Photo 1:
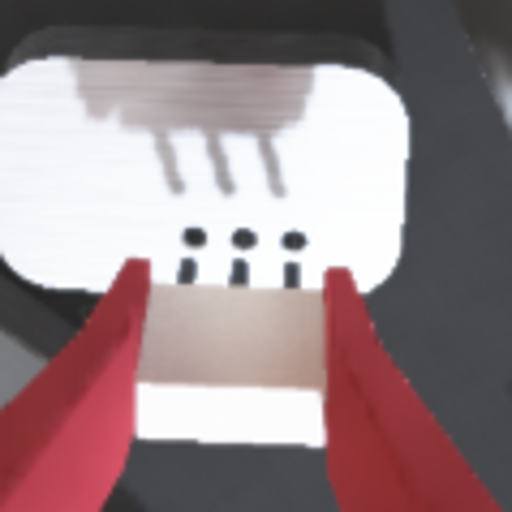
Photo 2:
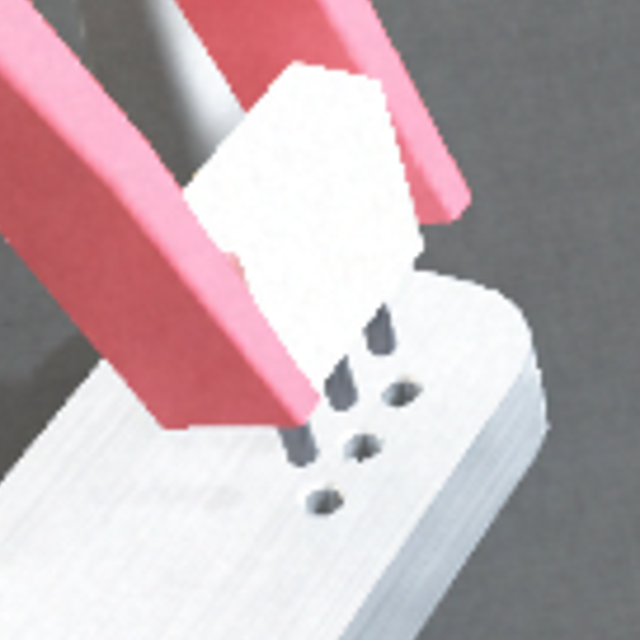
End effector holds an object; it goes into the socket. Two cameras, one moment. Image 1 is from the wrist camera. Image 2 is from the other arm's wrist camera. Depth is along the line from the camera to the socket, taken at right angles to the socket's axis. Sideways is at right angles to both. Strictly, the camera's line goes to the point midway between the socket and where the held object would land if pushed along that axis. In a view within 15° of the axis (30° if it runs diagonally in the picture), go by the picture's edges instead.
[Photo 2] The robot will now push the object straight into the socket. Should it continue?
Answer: Yes. It's lined up and straight, so guide it straight in.
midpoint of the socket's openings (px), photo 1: (244, 240)
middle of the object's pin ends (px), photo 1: (239, 265)
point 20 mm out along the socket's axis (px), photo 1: (238, 323)
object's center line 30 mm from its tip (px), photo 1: (230, 407)
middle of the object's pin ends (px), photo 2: (343, 399)
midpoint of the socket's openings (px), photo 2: (360, 443)
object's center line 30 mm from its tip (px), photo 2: (269, 163)
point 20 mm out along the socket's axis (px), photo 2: (314, 297)
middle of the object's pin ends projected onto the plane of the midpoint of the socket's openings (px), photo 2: (358, 446)
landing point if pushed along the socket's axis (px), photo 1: (241, 239)
